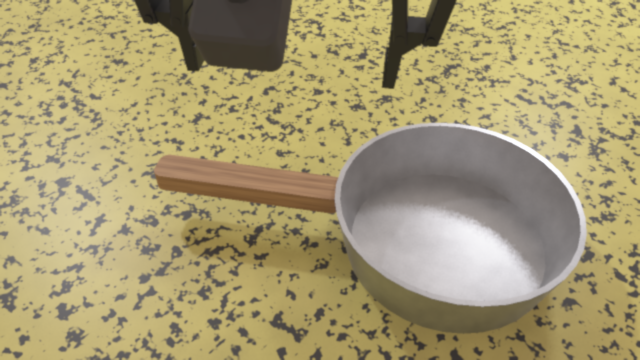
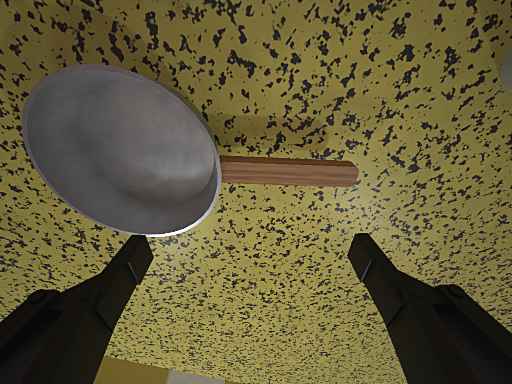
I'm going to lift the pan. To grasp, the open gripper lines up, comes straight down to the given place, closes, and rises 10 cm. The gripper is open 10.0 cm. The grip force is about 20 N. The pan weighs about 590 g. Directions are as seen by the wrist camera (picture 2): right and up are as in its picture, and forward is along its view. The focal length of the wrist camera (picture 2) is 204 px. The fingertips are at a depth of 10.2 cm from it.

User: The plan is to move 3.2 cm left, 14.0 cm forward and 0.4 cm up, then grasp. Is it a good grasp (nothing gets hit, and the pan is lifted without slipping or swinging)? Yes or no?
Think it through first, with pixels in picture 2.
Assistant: Open fingertips: (184, 211) and (269, 211)
Their height above the table: 1.8 cm
Way in: a finger hits the pan at (178, 232).
Answer: No

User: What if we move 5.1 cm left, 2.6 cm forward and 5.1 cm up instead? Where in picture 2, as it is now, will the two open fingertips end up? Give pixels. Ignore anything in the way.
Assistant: (90, 153) and (250, 153)

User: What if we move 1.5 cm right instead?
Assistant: (180, 246) and (380, 244)

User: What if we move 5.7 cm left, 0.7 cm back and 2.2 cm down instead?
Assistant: (18, 298) and (236, 295)

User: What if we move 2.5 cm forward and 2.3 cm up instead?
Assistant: (171, 197) and (332, 197)

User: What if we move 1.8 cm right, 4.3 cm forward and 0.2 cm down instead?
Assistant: (207, 232) and (348, 231)

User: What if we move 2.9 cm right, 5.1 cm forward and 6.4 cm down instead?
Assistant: (225, 314) and (358, 311)

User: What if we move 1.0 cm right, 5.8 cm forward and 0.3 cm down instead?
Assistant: (201, 230) and (328, 229)

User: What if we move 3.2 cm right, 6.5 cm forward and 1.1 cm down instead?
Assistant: (231, 238) and (352, 237)
